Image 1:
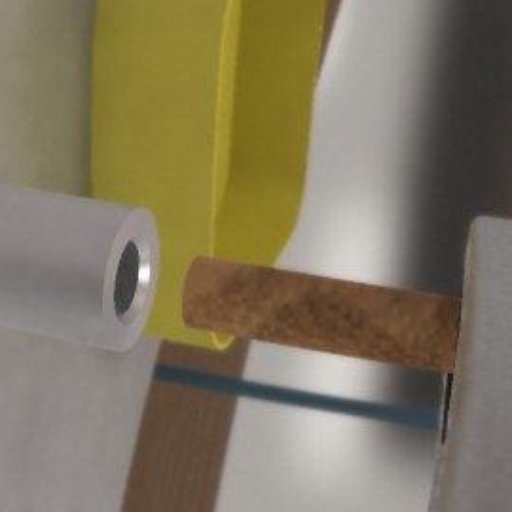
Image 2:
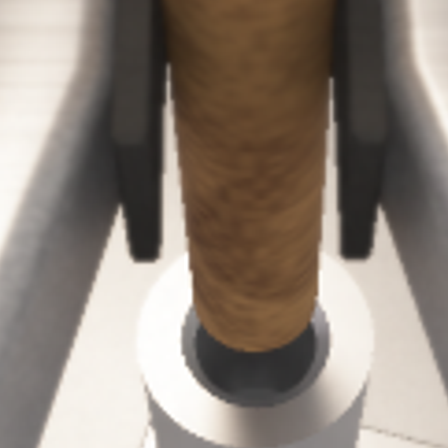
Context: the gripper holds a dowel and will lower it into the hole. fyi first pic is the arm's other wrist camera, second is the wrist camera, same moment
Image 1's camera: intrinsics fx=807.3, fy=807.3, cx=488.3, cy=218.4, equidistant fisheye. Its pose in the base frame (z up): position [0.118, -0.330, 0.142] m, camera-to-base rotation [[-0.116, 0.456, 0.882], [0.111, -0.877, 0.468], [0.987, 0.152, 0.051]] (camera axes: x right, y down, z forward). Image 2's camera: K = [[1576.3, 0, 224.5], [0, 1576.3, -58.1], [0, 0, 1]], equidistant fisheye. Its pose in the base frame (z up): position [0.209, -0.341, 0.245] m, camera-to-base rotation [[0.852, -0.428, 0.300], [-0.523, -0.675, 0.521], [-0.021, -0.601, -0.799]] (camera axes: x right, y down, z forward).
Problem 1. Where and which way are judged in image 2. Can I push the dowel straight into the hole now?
Yes. It's lined up and straight, so slide it straight in.
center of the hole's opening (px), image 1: [132, 279]
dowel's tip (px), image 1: [194, 291]
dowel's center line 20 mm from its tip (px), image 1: [308, 311]
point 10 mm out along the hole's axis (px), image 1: [186, 289]
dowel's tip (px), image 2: [255, 293]
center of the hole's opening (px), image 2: [255, 338]
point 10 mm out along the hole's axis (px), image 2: [255, 299]
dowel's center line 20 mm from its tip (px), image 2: [253, 203]
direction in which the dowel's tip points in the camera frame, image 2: [0.02, 0.59, 0.81]
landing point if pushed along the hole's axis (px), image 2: [255, 337]
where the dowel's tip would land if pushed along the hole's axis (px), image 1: [132, 279]
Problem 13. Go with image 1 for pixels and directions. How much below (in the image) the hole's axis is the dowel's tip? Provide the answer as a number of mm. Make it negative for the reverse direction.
0
